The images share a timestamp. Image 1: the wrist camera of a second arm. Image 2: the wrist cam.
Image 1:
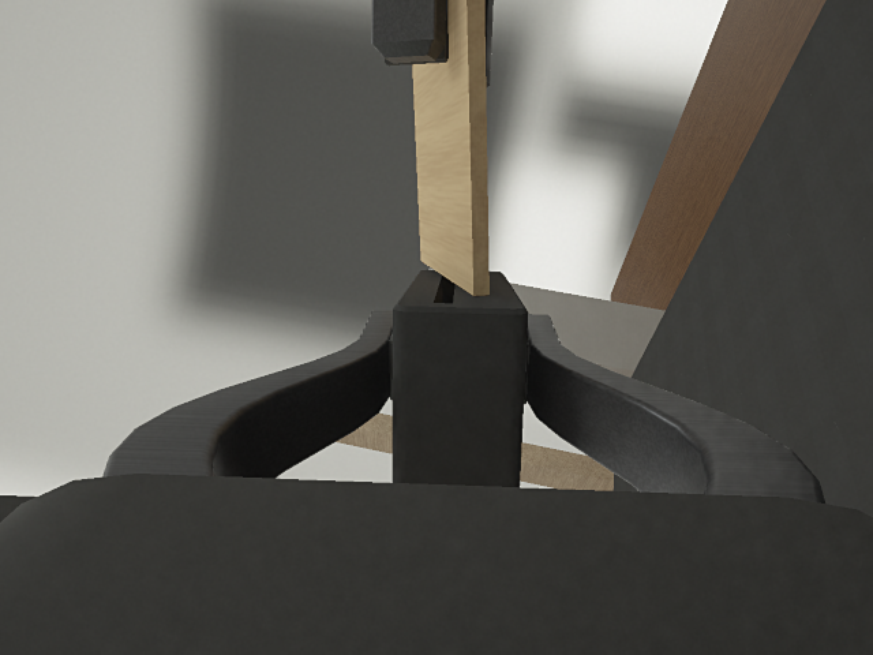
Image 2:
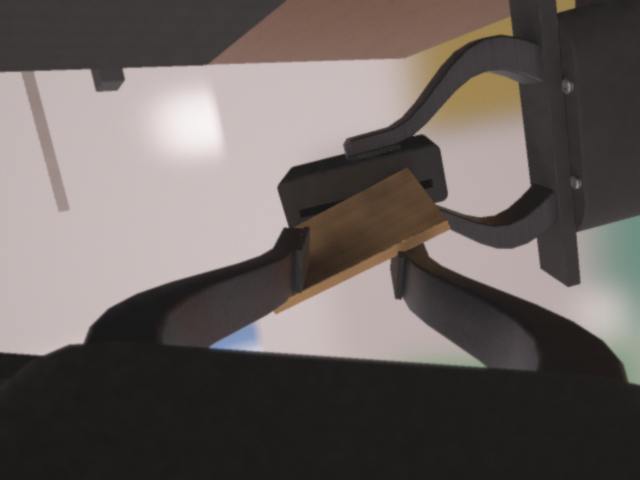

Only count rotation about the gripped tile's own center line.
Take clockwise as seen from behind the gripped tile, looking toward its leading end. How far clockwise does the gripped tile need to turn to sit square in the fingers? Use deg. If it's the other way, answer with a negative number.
+30.7

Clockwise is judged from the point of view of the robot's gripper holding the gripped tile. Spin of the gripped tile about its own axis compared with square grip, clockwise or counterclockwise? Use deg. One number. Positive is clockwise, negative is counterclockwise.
-30.7

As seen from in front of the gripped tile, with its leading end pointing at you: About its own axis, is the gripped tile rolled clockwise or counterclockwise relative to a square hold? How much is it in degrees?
Clockwise, 30.7°

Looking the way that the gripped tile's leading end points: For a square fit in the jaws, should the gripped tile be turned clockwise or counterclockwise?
Clockwise
